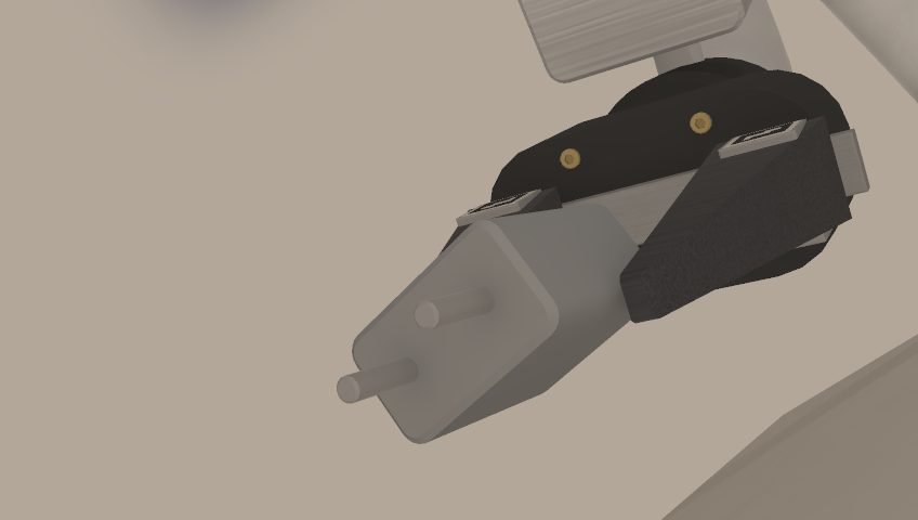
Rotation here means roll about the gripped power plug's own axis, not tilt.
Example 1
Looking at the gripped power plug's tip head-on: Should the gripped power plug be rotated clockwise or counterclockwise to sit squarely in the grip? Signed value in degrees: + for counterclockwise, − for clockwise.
-26
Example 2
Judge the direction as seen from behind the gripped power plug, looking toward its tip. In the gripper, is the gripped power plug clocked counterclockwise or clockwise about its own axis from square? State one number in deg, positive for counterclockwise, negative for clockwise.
-26
